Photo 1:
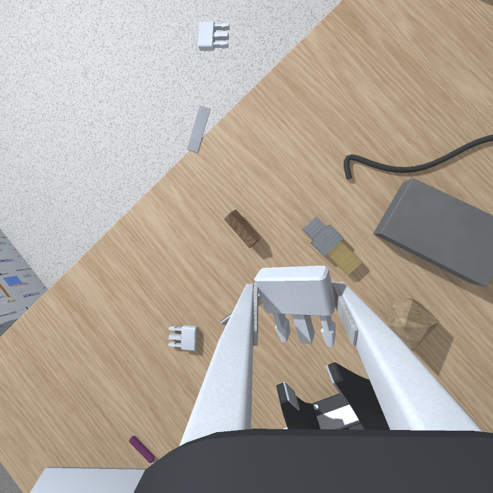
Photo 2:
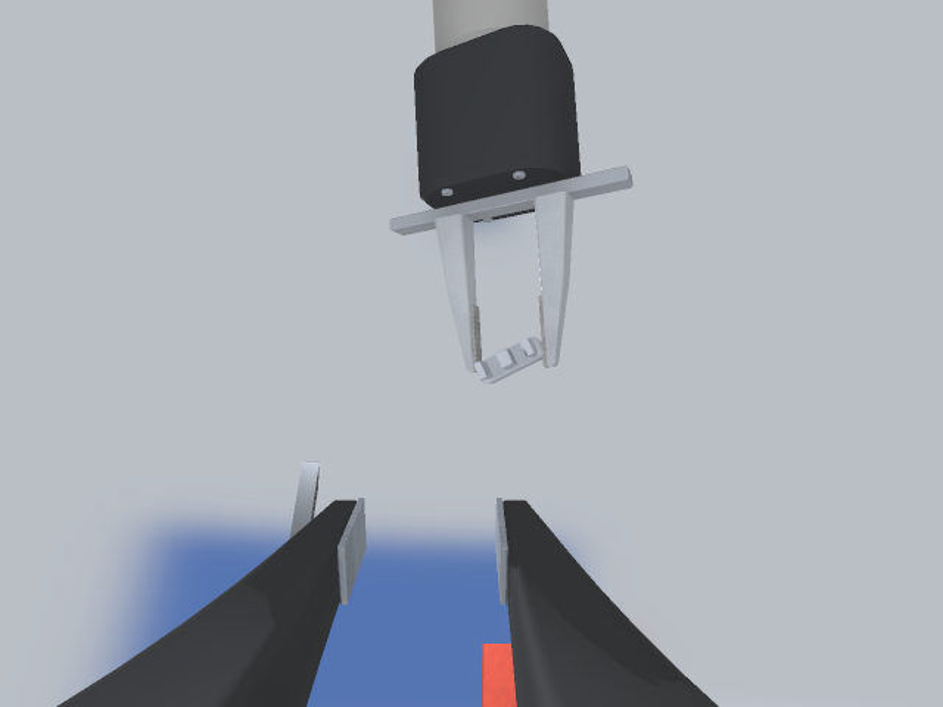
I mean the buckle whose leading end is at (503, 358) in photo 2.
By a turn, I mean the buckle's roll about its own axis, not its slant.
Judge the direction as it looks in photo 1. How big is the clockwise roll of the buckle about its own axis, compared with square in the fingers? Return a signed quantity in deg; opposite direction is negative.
22.4
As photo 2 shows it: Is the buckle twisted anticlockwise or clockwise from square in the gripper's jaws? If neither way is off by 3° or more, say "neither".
anticlockwise
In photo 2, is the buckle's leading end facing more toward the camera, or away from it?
toward
